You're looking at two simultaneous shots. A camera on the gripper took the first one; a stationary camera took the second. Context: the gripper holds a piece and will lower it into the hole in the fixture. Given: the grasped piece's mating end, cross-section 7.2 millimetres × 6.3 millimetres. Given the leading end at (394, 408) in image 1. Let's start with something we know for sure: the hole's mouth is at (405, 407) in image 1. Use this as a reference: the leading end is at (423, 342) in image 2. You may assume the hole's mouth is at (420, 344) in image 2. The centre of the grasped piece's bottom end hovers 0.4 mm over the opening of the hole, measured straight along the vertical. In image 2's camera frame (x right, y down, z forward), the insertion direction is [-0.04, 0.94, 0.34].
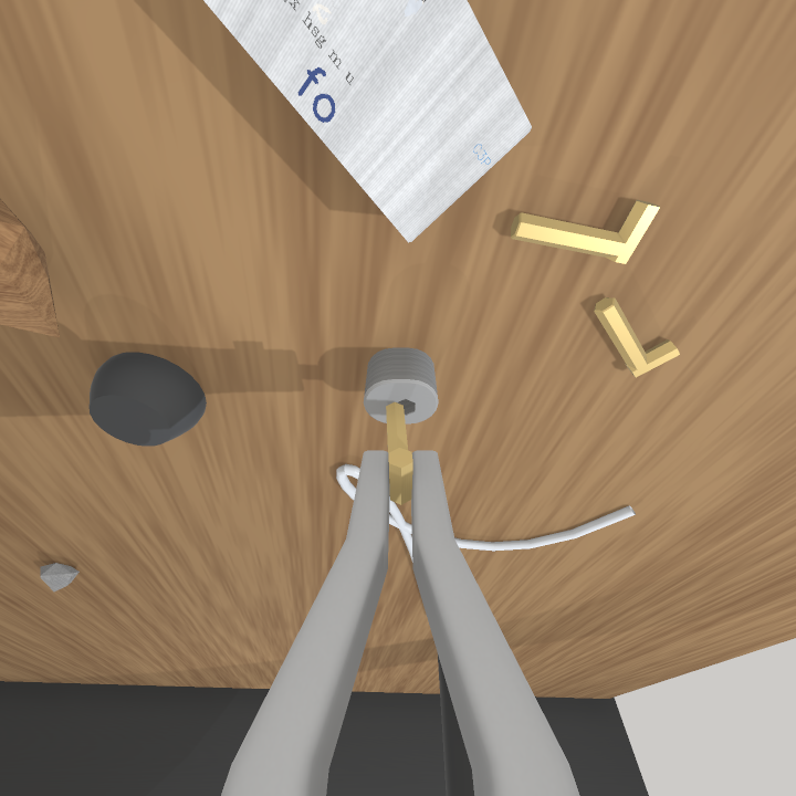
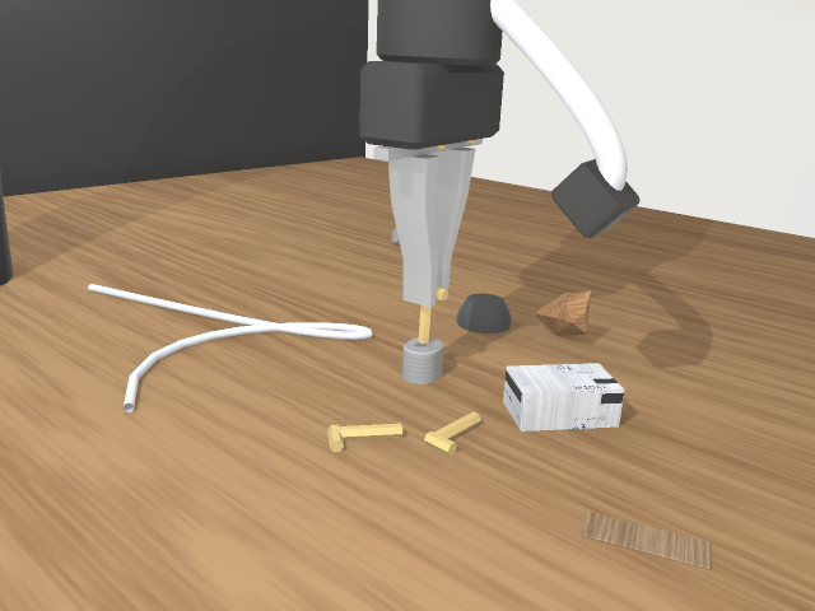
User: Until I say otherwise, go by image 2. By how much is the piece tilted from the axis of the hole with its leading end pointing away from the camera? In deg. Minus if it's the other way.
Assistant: 5
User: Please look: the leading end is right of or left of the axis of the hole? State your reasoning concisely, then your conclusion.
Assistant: Leading end at (423, 342), hole at (420, 344)
Gap along the axis ≈ 0.4 mm
Pushed straight in, it lands at (423, 342)
Its miss has a component of 2.8 px right
Scale that way ≈ 1.64 px/mm
Offset = 2.8 / 1.64 = 1.7 mm
Final answer: right
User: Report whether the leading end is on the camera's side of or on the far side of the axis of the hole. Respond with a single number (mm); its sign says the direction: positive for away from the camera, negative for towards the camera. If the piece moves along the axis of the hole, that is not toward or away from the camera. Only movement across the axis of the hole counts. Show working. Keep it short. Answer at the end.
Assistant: Image 2: leading end at (423, 342), hole at (420, 344)
Image 1: leading end at (394, 408), hole at (405, 407)
Let g be the gap along the axis, d the offset away from image 2's camera, and s the offset to the right in image 2
s ≈ 1.7 mm
In image 2 it looks 1.7 mm out along the axis: 0.92 g + 0.39 d = 1.7
In image 1 it looks -3.9 mm across the axis (right is positive): -0.87 d - 0.49 s = -3.9
Solving: g = 0.4 mm, d = 3.5 mm
Final answer: 3.5
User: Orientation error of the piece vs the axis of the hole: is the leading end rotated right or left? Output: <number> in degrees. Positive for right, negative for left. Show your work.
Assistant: Leading end at (423, 342)
20 mm back along its center line: (425, 312)
If it were straight, that would be at (425, 311)
The difference has a component of 0.6 px right
At about 1.67 px/mm, that's 0.6 / 1.67 = 0.4 mm
Its tail end leans asin(0.4 / 20) = 1° that way, so its leading end points left
Final answer: -1
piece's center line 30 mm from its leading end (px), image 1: (399, 473)
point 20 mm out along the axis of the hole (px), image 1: (406, 449)
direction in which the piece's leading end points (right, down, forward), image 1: [-0.06, -0.62, 0.78]
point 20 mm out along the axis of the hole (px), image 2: (422, 313)
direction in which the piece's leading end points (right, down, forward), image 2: [-0.06, 0.91, 0.41]
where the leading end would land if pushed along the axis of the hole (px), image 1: (394, 408)
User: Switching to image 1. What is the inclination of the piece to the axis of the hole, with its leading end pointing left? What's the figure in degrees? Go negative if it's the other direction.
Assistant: 4
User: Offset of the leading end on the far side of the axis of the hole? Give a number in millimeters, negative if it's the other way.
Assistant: 0.3
